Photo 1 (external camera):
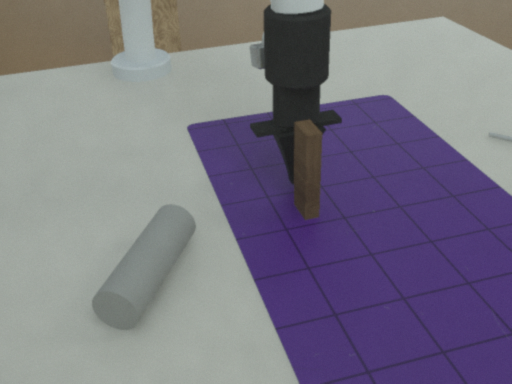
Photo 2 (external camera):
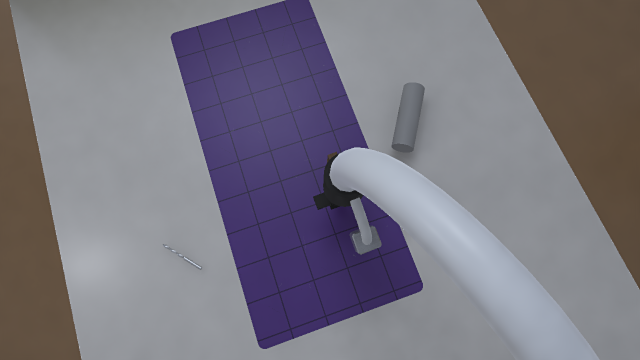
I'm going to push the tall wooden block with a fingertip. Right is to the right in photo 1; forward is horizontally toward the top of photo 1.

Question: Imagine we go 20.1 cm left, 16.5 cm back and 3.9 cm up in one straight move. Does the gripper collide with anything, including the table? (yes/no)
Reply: yes
